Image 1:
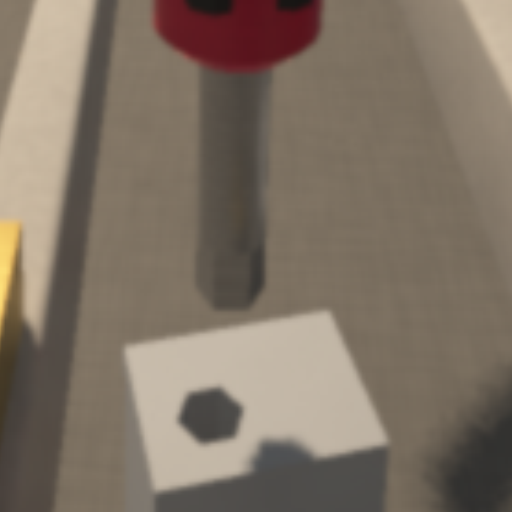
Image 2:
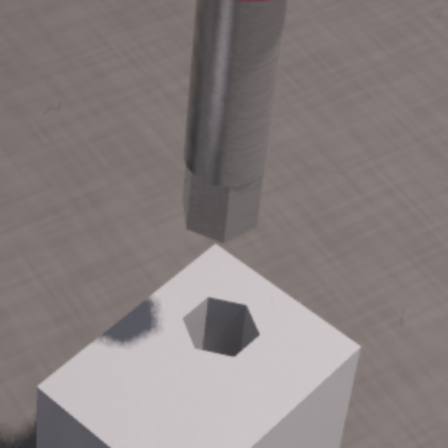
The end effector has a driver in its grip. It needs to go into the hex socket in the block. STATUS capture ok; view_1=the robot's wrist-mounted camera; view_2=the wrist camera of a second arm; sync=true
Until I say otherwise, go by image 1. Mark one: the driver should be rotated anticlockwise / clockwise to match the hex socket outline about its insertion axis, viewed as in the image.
anticlockwise

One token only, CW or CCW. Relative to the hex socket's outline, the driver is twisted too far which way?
CW

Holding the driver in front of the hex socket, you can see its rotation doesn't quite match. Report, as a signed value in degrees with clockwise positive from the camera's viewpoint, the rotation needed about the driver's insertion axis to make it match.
-13 degrees

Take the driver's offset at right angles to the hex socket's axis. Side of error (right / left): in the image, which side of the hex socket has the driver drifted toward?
Right
